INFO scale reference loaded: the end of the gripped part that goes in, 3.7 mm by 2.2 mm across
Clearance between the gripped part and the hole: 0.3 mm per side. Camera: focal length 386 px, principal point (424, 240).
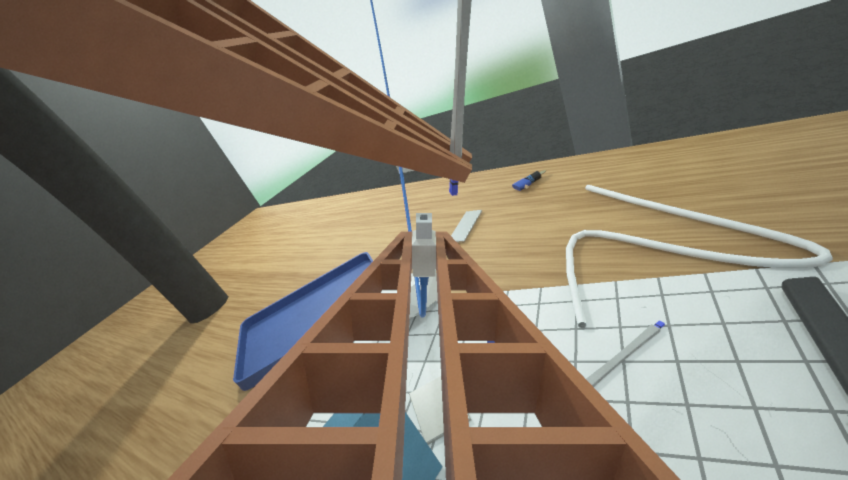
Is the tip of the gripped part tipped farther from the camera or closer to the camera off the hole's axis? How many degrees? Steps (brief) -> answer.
If it were straight, the gripped part would be seen about 66° from end-on
It's seen about 69° from end-on
Its rear end leans 69 - 66 = 3° farther from the camera, so its tip points closer to the camera
Answer: 3° closer
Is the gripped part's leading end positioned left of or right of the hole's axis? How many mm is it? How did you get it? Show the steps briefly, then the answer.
Tip at (453, 193), hole at (424, 217)
Gap along the axis ≈ 9.2 mm
Pushed straight in, it lands at (452, 217)
Its miss has a component of 28.3 px right
Scale that way ≈ 2.79 px/mm
Offset = 28.3 / 2.79 = 10.1 mm
Answer: 10.1 mm right
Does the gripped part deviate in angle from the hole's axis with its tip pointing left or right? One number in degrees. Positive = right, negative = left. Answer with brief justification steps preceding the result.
Tip at (453, 193)
50 mm back along its center line: (462, 29)
If it were straight, that would be at (460, 29)
The difference has a component of 2.9 px right
At about 3.55 px/mm, that's 2.9 / 3.55 = 0.8 mm
Its rear end leans asin(0.8 / 50) = 1° that way, so its tip points left
Answer: -1
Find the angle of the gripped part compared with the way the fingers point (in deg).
67
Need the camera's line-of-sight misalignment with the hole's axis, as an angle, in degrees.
62
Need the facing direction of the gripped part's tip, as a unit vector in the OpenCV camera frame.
[-0.02, 0.88, 0.48]
